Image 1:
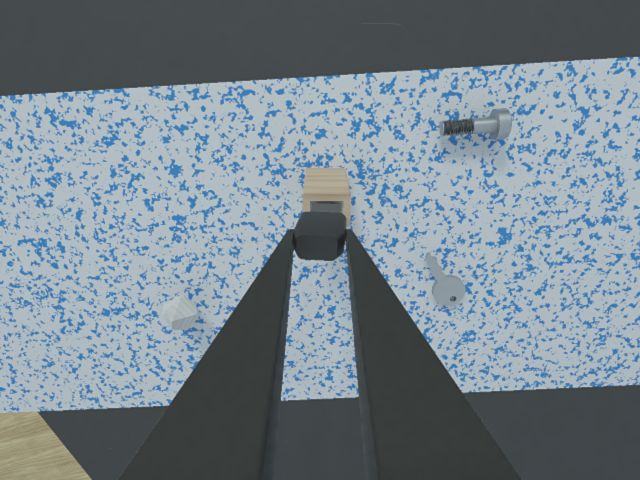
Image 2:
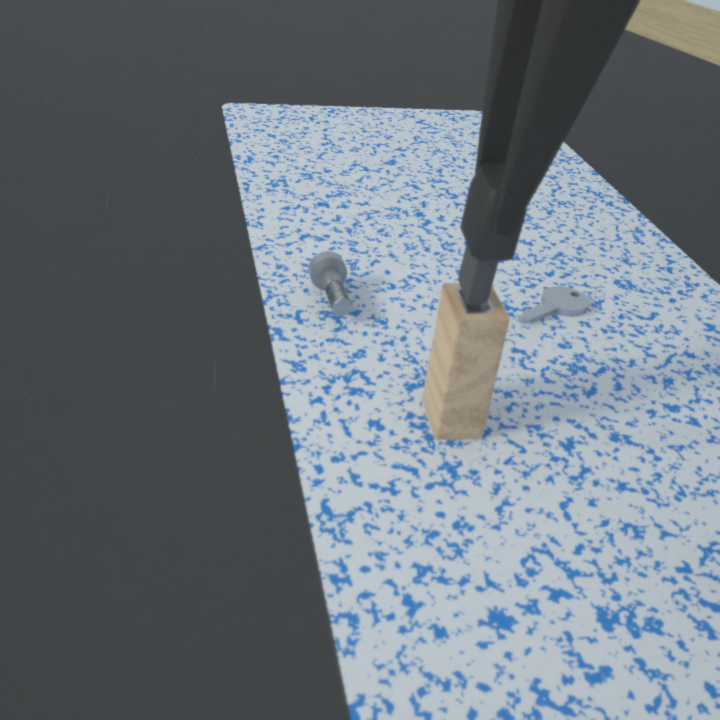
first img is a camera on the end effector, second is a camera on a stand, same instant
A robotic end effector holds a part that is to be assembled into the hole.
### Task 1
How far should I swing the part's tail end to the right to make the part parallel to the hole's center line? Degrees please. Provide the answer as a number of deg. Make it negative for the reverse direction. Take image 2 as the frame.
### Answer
-3
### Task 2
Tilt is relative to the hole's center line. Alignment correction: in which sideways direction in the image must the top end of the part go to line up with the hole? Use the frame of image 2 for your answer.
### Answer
Left
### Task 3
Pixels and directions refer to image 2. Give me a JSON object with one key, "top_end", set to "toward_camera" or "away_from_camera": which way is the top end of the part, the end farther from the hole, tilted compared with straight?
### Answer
{"top_end": "toward_camera"}
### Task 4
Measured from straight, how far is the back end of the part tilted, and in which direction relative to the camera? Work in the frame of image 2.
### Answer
6°, toward the camera
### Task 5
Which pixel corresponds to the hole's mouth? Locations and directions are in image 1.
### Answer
x=326, y=211
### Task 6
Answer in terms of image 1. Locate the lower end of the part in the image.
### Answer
x=327, y=210
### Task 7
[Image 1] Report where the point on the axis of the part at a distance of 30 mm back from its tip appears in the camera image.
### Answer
x=319, y=238
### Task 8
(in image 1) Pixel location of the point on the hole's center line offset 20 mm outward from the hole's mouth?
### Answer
x=327, y=227
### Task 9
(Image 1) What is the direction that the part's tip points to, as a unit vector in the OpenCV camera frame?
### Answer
[0.12, -0.41, 0.91]
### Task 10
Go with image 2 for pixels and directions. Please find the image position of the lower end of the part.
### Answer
x=473, y=292
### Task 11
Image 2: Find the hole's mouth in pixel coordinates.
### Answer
x=475, y=301
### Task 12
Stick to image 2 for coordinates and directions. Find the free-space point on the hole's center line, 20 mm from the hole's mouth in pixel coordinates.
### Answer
x=487, y=241
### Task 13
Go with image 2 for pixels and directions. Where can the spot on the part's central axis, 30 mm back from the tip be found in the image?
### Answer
x=495, y=206
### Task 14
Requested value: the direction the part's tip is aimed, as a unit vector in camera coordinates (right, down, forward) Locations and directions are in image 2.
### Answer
[-0.12, 0.75, 0.65]
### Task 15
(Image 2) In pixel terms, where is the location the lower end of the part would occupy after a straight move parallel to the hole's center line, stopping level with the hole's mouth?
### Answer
x=471, y=300
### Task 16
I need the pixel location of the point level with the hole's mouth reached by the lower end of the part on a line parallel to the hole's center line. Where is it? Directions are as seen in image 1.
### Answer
x=327, y=208
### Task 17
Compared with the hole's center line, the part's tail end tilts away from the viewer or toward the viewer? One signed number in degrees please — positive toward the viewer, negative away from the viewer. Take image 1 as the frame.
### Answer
0
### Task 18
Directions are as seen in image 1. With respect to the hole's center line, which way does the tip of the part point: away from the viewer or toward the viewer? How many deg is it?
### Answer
0°
